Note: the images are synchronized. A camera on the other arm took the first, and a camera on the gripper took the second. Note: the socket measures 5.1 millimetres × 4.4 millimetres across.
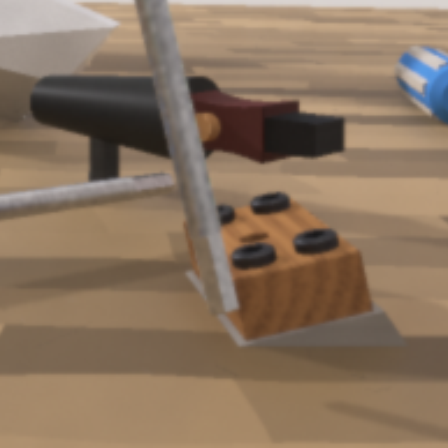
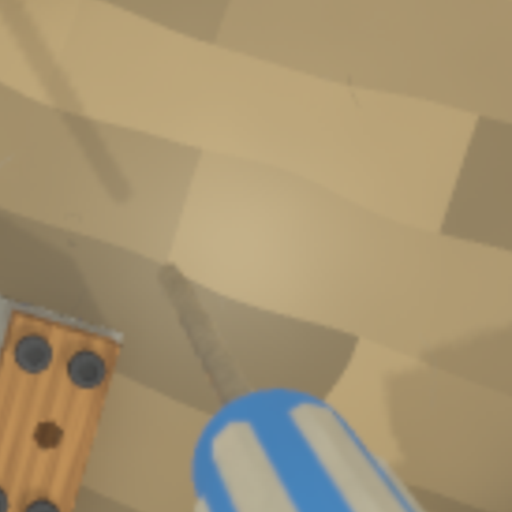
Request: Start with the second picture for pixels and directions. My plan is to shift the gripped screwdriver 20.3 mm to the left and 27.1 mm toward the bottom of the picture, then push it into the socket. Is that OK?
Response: Not yet. Swing the gripped screwdriver's rear end 3° to the right and 9° toward the top of the picture, pivoting on its leading end. Roll it 4° anticlockwise, as seen from its rear end. Then make that move, and guide it straight in.
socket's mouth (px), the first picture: (254, 237)
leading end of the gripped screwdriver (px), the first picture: (224, 311)
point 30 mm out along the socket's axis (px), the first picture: (213, 46)
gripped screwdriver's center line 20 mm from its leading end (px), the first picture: (188, 158)
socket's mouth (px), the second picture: (47, 434)
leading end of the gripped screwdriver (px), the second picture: (168, 274)
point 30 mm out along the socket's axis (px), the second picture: (66, 476)
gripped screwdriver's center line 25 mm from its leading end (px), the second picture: (190, 312)
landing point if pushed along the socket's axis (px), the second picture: (168, 274)
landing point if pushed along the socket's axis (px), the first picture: (224, 314)
